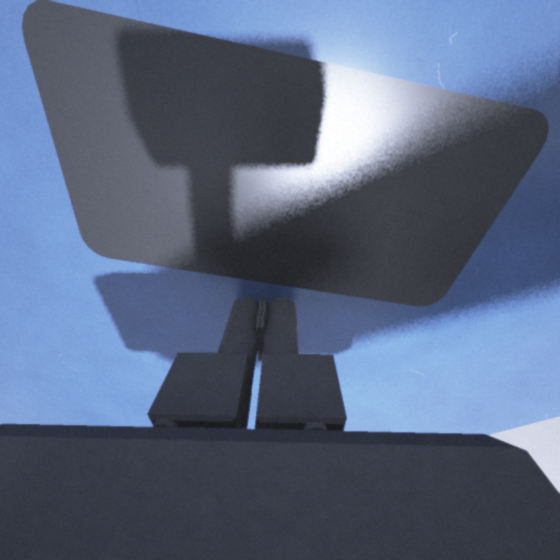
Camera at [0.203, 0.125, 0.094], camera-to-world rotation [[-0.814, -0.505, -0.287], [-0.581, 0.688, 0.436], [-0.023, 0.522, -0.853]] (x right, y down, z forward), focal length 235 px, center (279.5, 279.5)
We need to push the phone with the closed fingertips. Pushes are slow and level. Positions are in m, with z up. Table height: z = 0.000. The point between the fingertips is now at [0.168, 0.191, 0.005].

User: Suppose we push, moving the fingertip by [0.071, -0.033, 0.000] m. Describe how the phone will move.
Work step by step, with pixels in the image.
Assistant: The push goes from [264, 313] to [143, 156].
In the image, it goes mostly up.
The center of mass is at [285, 194].
The push's line passes left of the center of mass.
Pushing up, left of the center of mass, turns it clockwise.
Answer: It slides, and turns clockwise by about 30° (seen from above).
